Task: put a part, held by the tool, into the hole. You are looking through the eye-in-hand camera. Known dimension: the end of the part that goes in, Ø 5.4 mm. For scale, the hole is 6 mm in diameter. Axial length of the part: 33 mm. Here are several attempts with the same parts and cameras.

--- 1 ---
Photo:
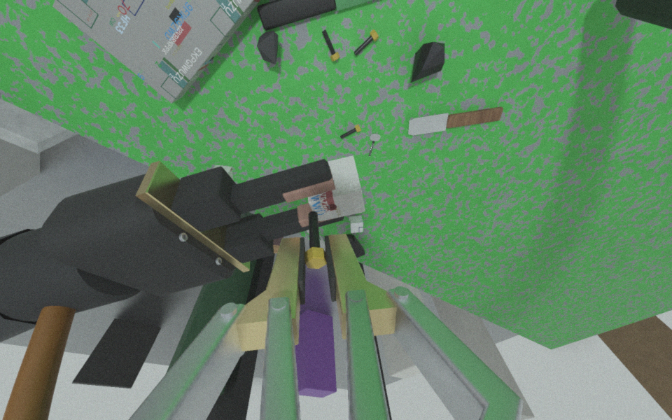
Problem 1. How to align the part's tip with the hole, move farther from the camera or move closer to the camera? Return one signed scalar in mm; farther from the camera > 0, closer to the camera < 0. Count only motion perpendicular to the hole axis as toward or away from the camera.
1.8
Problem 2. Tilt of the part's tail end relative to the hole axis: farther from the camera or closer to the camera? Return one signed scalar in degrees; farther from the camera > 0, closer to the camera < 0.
-6.9
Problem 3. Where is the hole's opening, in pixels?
(331, 207)
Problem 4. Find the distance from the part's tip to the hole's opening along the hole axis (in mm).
5.1

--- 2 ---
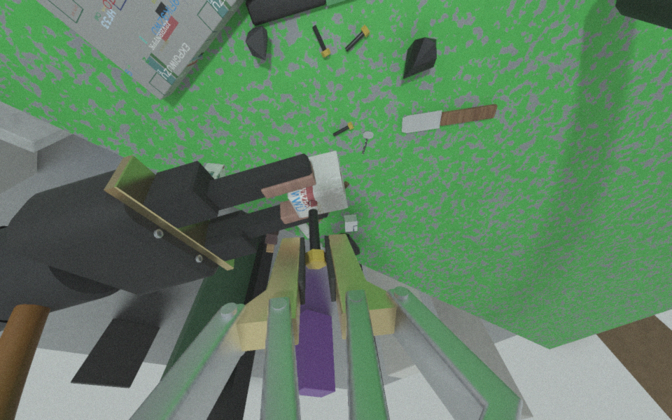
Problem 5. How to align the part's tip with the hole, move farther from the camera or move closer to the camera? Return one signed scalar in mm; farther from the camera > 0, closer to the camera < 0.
0.0
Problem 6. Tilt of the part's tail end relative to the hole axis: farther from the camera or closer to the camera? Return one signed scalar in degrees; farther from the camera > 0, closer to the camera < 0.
0.0
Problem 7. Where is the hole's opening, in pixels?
(312, 203)
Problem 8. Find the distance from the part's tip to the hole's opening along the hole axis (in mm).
6.0

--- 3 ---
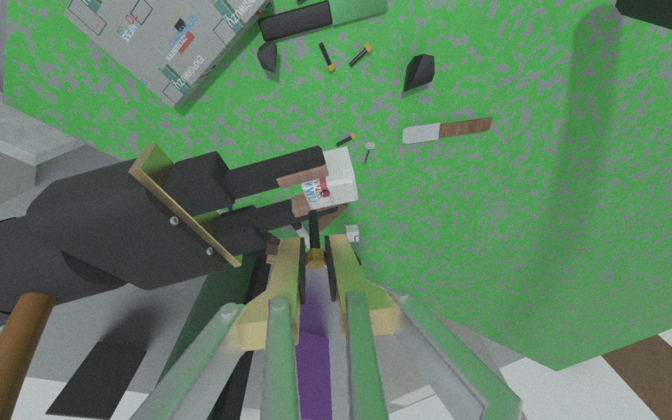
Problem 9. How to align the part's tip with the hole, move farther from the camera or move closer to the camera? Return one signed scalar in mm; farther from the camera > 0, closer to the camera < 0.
-2.5
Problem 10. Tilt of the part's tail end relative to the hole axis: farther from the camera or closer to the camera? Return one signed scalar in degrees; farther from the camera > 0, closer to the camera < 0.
1.3
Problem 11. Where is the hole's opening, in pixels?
(325, 193)
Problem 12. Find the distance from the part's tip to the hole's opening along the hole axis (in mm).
12.2

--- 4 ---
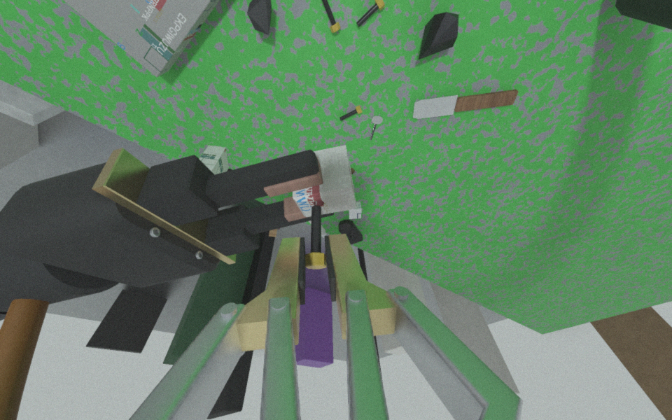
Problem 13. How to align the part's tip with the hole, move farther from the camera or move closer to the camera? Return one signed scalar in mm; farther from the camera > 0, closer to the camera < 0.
-2.9
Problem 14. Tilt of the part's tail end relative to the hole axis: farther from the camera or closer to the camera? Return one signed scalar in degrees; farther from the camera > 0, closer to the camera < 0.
7.9
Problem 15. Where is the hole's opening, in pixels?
(318, 203)
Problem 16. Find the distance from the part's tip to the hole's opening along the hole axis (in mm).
0.5
